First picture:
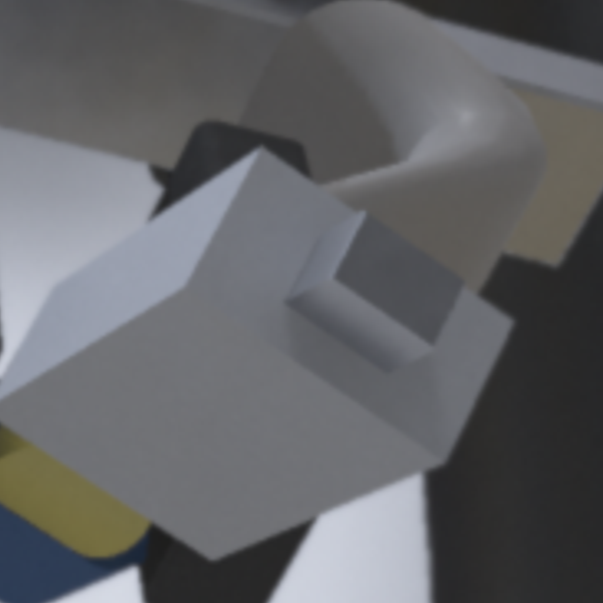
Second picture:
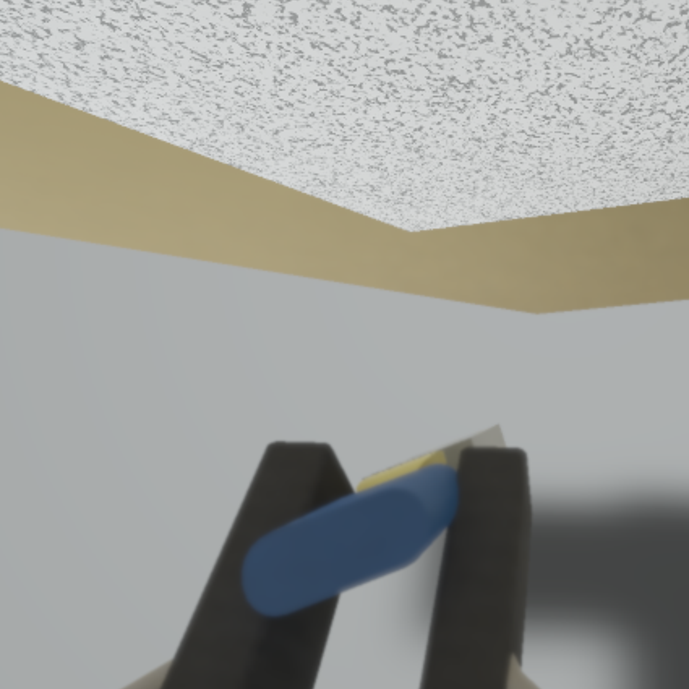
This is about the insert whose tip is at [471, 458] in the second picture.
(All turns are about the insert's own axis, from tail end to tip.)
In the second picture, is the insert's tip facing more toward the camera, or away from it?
Away

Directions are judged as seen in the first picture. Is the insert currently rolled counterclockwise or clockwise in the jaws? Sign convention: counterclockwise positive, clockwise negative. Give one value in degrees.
-21
